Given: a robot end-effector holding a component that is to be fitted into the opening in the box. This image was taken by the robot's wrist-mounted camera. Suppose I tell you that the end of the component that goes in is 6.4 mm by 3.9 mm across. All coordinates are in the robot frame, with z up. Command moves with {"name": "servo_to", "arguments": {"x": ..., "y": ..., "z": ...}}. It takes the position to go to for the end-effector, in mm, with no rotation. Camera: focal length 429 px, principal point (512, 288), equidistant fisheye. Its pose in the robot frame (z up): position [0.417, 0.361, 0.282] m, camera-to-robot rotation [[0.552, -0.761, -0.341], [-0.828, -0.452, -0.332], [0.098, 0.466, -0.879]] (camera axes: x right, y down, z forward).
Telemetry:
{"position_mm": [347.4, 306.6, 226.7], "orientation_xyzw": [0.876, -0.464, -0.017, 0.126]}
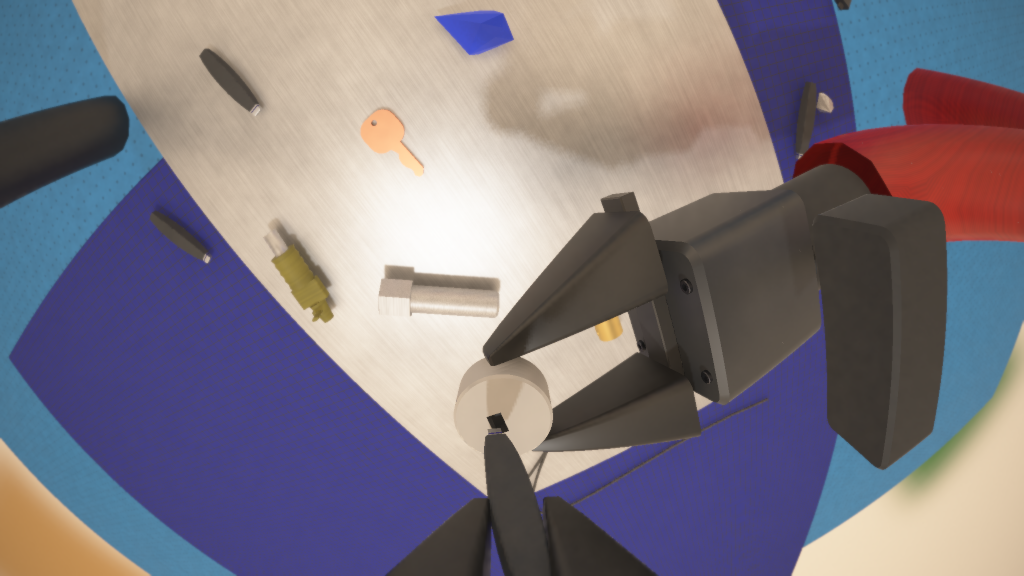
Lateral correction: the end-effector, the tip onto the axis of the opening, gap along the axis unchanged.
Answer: {"name": "servo_to", "arguments": {"x": 349.8, "y": 306.9, "z": 226.3}}
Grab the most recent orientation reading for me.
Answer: [0.876, -0.464, -0.017, 0.126]
